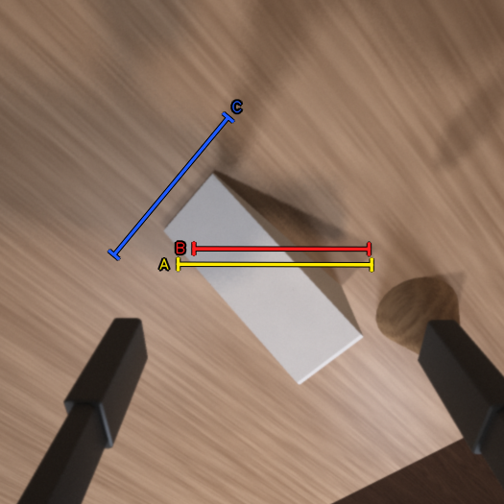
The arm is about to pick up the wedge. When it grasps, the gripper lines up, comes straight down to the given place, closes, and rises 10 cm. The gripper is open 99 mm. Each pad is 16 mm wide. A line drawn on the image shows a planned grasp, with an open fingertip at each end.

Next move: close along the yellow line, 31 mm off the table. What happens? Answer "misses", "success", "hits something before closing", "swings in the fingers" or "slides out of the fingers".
slides out of the fingers
